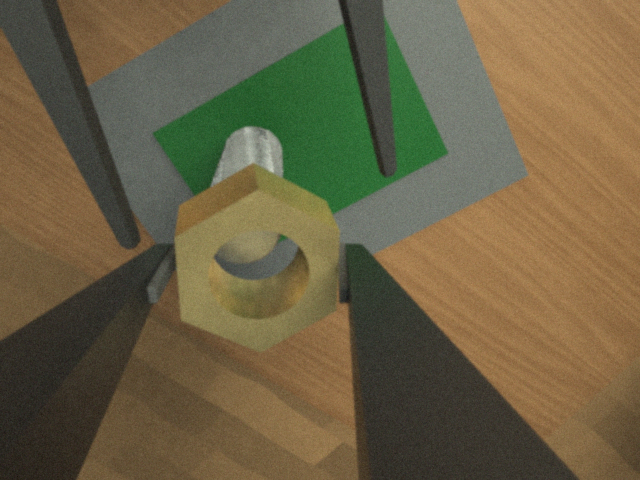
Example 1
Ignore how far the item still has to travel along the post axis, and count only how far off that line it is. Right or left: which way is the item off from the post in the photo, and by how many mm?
Right, 4.3 mm
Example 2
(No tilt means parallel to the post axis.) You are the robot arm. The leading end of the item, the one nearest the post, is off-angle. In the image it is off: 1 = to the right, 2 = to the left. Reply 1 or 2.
2
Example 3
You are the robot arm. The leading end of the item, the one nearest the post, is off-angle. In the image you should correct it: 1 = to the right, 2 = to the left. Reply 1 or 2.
1
